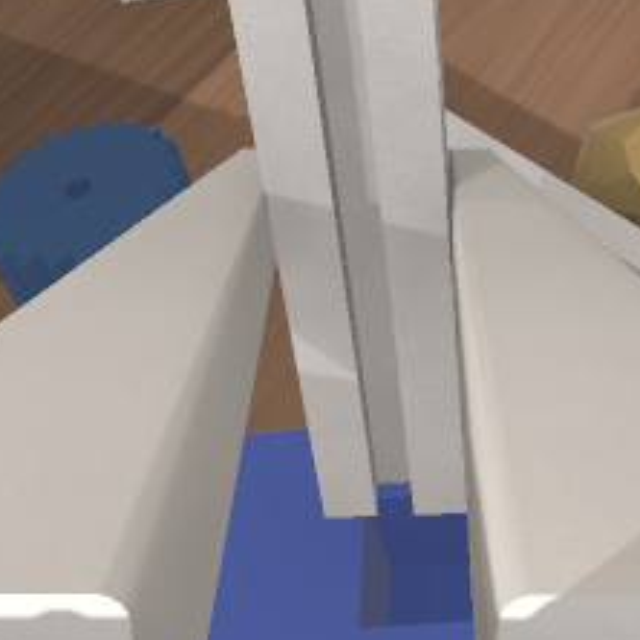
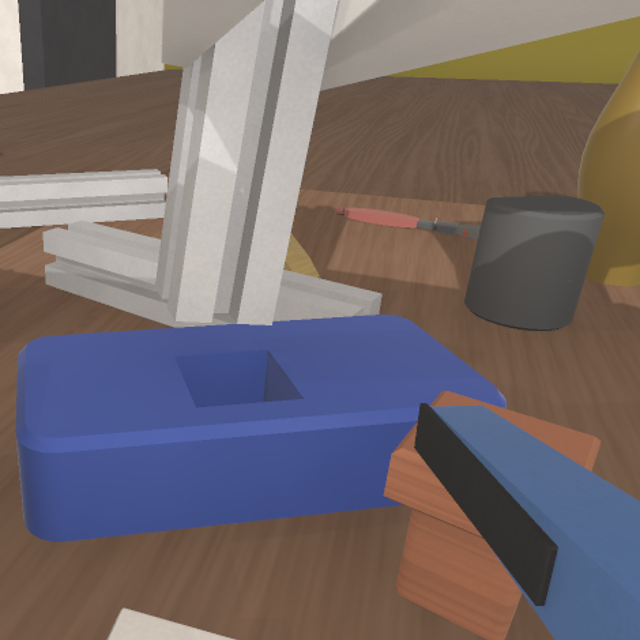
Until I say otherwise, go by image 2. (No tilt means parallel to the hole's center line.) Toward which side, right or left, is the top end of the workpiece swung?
right

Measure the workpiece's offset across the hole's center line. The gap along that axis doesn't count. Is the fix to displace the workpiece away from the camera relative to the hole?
No

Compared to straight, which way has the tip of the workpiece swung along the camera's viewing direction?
Toward the camera

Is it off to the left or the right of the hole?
left

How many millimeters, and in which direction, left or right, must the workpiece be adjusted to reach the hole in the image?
5.9 mm, right
